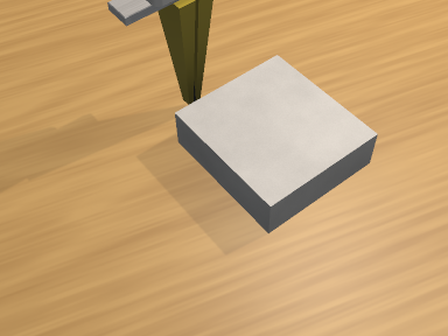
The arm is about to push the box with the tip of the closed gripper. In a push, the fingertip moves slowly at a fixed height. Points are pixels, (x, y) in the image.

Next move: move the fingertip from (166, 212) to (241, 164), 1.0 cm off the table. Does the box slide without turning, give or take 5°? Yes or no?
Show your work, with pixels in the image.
In the image, it goes mostly right.
The center of mass is at (273, 138). Projected to the push's height, it's at (272, 142).
The push's line passes through the center of mass.
Pushing right, through the center of mass, slides it with almost no turn.
Answer: Yes
